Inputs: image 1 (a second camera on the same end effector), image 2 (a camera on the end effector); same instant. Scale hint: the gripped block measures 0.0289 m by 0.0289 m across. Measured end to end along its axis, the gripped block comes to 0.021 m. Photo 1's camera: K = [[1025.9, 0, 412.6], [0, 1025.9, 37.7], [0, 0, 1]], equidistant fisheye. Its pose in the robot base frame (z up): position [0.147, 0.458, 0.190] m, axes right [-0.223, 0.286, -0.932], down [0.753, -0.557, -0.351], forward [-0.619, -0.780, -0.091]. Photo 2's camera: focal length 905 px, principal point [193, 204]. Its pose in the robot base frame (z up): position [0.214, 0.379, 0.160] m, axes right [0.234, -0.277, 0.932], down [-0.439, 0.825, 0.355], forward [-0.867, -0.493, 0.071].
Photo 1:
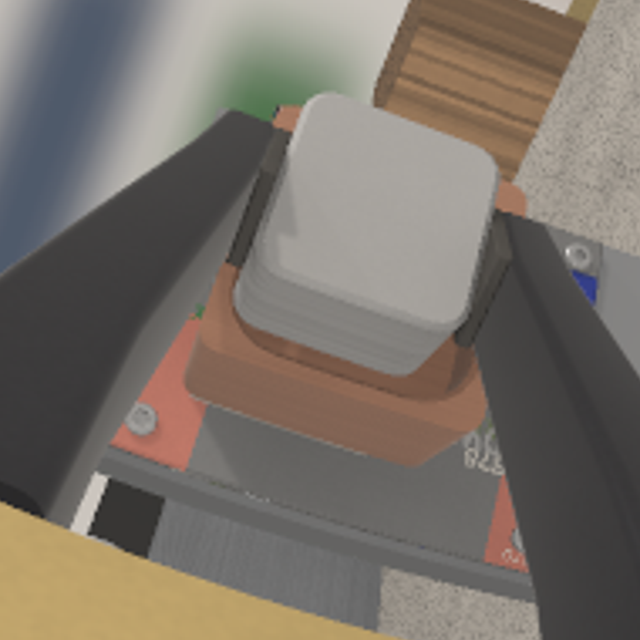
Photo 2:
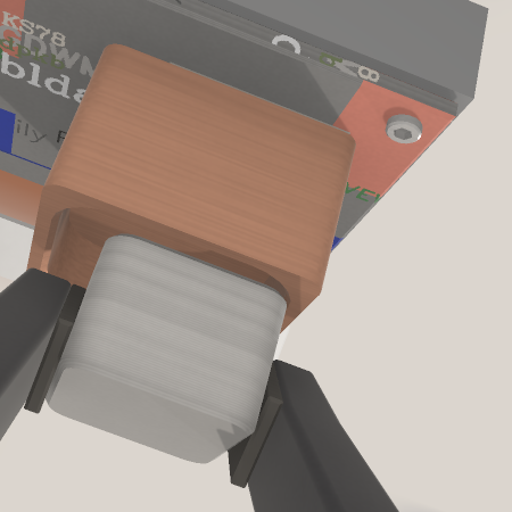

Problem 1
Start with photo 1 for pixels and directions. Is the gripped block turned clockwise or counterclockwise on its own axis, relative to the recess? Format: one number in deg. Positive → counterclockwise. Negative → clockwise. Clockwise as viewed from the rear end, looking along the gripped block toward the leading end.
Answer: -0.7
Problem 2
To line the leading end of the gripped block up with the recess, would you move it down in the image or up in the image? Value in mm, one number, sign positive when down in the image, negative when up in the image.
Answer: -1.3
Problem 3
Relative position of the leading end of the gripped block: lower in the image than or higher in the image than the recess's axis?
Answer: Lower
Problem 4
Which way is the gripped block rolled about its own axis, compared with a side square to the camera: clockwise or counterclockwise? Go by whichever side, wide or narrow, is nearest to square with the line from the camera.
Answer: Counterclockwise
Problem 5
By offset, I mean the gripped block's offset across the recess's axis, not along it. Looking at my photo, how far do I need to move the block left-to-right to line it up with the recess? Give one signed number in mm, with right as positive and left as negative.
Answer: +4.3 mm
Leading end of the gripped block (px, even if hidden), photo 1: [347, 266]
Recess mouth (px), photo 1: [375, 262]
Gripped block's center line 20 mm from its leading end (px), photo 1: [382, 209]
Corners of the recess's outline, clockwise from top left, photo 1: [295, 122], [508, 200], [463, 410], [221, 330]
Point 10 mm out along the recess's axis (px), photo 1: [393, 235]
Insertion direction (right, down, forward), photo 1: [-0.29, 0.56, 0.78]
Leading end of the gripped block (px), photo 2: [182, 292]
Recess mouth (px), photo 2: [157, 288]
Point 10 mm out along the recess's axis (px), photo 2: [138, 343]
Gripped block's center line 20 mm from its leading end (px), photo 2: [144, 410]
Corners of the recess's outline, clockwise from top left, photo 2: [63, 197], [299, 286], [231, 359], [40, 289]
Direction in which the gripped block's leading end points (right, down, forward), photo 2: [0.28, -0.83, 0.49]
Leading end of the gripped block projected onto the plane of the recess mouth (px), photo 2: [183, 291]
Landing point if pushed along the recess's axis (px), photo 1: [347, 267]
